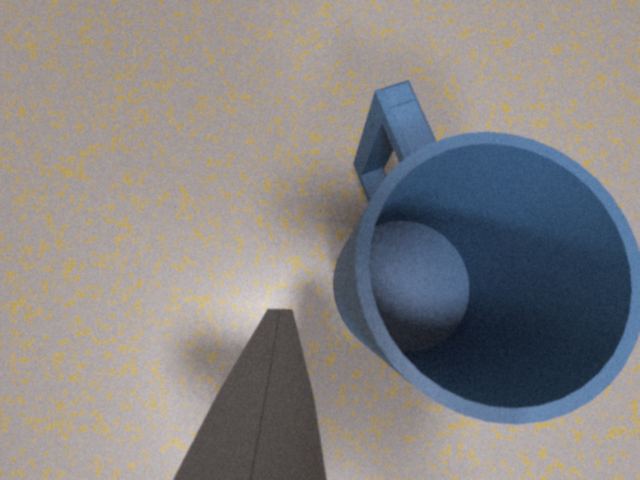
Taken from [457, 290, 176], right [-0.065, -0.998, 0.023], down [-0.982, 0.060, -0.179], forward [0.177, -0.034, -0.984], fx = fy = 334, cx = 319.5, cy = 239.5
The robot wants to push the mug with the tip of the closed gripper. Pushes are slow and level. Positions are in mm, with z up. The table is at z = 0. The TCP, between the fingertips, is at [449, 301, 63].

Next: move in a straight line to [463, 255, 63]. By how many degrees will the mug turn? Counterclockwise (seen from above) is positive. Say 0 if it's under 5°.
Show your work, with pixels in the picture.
The push goes from [280, 326] to [414, 274].
In the picture, it goes mostly right.
The center of mass is at [423, 265]. Projected to the push's height, it's at [444, 258].
The push's line passes through the center of mass.
Pushing right, through the center of mass, slides it with almost no turn.
Answer: 0
